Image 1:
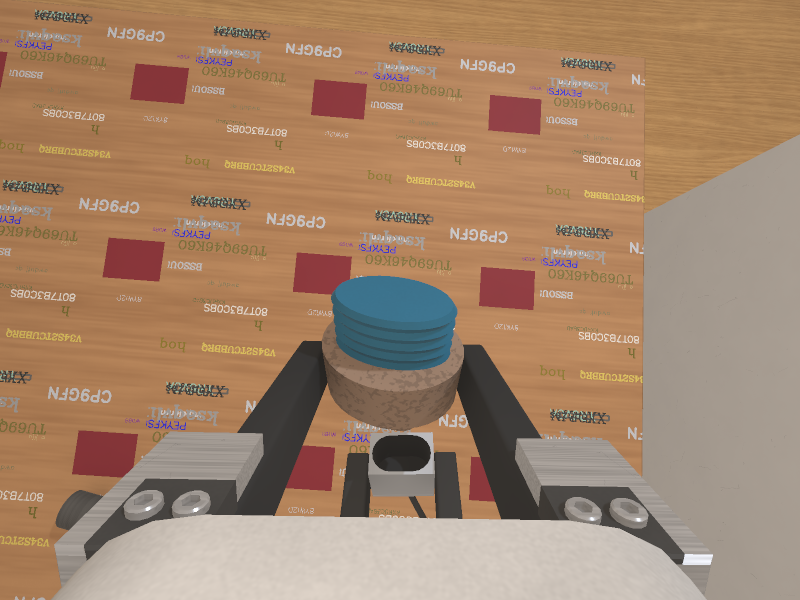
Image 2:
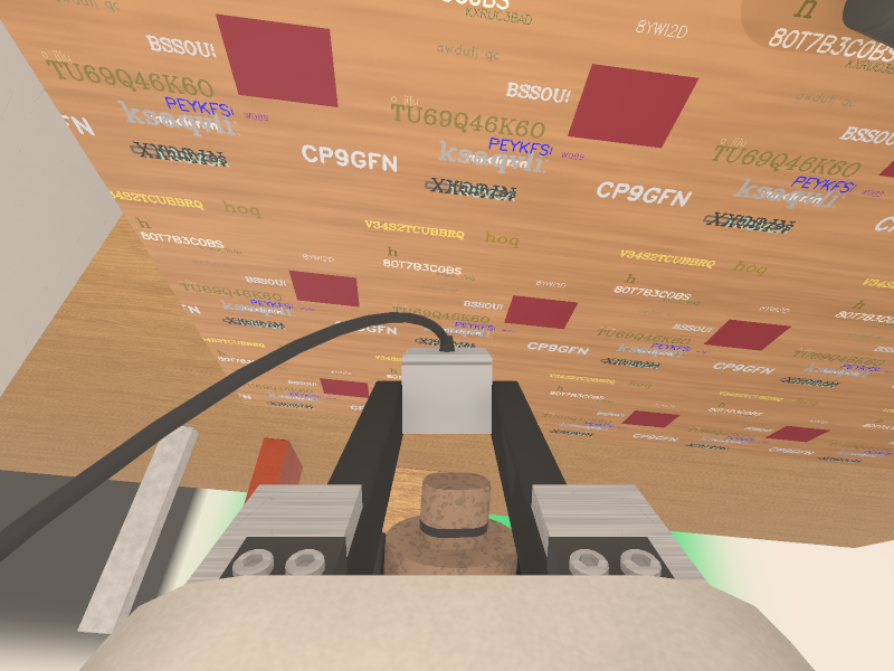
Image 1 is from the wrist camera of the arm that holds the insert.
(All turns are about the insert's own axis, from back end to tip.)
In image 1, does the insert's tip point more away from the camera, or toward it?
away
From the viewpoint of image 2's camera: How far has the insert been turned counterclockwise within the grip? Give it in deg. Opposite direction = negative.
10
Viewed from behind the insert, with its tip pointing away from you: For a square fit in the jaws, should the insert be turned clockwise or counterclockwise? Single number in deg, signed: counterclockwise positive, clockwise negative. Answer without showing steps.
10
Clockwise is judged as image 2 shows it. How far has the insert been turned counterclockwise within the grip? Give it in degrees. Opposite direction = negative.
10
